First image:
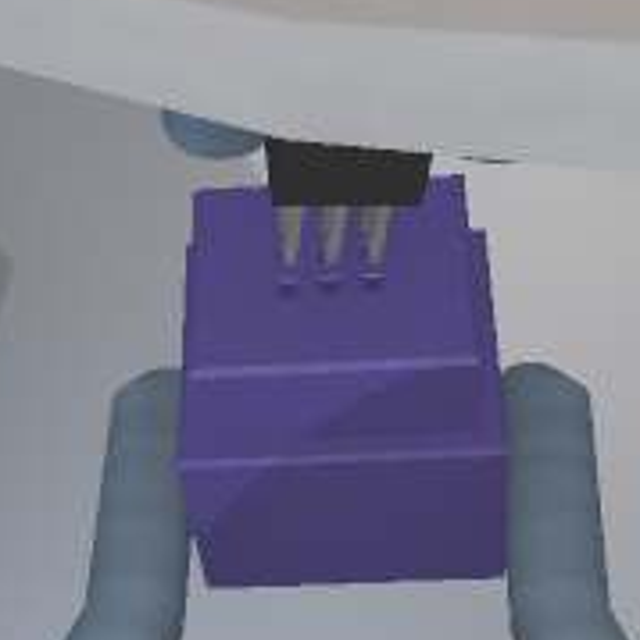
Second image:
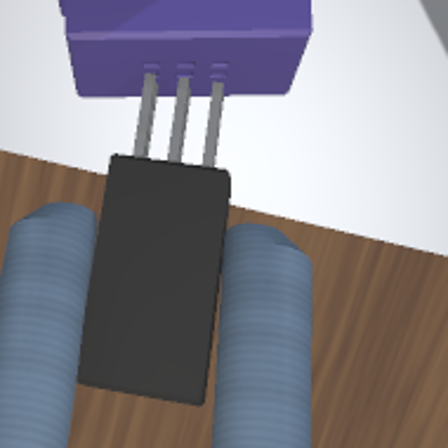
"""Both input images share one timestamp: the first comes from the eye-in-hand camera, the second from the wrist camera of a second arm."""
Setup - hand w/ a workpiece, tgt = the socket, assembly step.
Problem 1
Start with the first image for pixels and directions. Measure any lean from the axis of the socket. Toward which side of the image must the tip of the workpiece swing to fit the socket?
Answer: Right

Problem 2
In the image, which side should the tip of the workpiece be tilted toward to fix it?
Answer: Right

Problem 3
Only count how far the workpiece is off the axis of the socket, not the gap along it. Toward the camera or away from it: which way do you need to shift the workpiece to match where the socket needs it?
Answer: Toward

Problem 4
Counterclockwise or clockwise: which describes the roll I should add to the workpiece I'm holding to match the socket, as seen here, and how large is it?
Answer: Clockwise, 5°.

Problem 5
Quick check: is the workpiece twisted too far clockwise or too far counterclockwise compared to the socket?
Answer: counterclockwise

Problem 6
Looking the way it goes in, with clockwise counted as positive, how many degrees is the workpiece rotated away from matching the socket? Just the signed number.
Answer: -5

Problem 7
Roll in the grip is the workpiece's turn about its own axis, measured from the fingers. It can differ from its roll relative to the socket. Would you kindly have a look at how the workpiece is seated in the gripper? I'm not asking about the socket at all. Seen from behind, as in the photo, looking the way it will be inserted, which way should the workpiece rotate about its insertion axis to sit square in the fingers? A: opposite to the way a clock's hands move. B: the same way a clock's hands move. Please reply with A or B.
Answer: B

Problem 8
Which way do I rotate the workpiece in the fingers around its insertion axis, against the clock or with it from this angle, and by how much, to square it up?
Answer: With the clock, 4°

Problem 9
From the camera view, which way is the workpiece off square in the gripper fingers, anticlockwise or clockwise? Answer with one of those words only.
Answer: anticlockwise
